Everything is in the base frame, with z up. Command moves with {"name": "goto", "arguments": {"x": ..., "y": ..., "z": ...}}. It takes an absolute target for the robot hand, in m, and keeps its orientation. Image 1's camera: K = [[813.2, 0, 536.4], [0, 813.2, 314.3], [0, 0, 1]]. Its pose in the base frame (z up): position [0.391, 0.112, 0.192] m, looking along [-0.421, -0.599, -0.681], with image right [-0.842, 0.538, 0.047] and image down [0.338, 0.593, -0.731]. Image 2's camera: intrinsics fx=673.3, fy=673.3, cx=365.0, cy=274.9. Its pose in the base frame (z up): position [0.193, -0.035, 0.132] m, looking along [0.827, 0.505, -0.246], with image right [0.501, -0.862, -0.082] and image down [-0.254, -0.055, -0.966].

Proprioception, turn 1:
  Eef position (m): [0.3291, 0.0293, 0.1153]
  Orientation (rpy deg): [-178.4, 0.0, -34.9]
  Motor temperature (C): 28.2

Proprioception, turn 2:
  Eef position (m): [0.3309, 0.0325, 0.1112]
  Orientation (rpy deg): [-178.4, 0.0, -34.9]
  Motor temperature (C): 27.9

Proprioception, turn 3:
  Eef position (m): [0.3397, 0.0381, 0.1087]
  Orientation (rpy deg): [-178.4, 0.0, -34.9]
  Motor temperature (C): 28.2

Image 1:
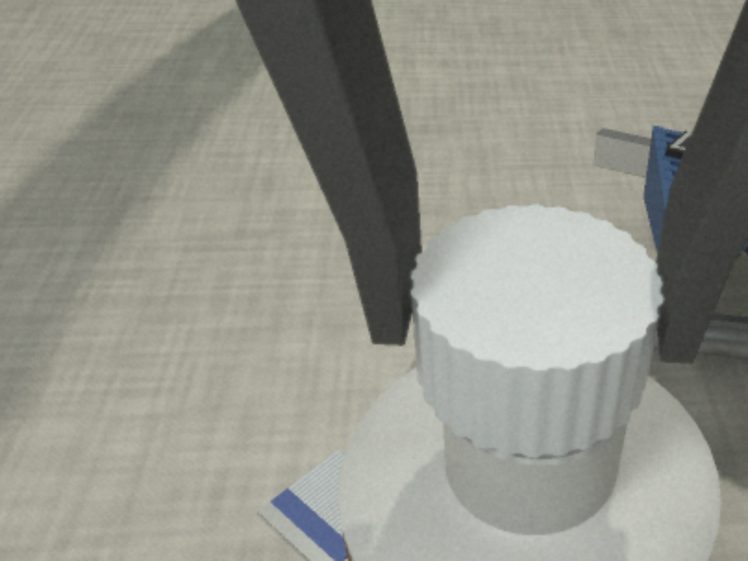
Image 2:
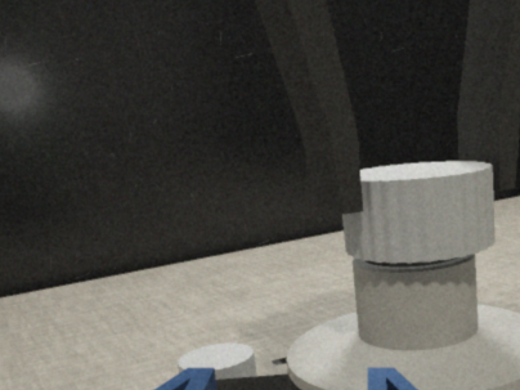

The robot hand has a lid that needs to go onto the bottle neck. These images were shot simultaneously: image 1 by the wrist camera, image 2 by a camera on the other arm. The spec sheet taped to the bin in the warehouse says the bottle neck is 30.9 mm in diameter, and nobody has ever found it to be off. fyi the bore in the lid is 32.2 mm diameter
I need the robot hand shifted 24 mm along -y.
{"name": "goto", "arguments": {"x": 0.3397, "y": 0.0141, "z": 0.1087}}
